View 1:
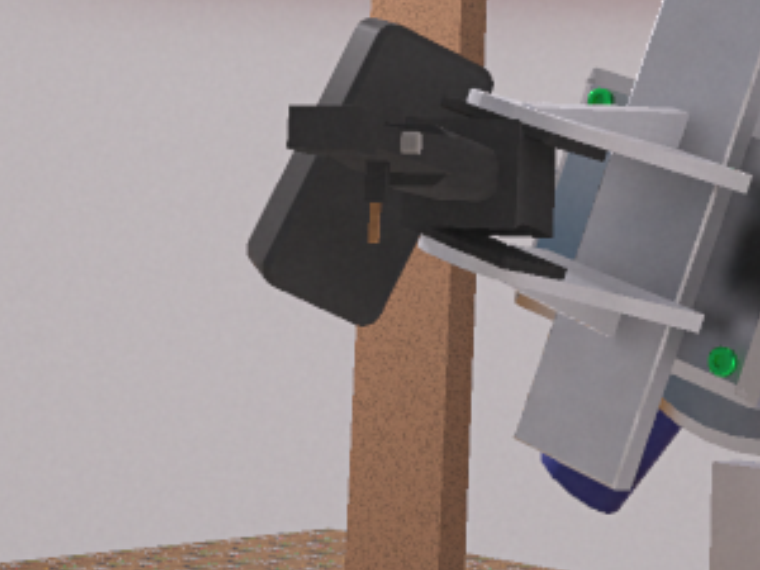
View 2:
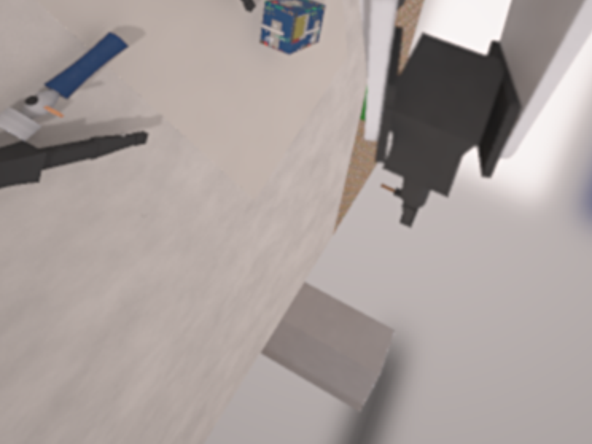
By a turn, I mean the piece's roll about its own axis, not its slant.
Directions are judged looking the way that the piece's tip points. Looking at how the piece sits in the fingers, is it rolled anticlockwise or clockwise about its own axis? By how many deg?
17.6 deg clockwise
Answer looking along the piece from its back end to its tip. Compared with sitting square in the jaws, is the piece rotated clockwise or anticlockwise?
clockwise
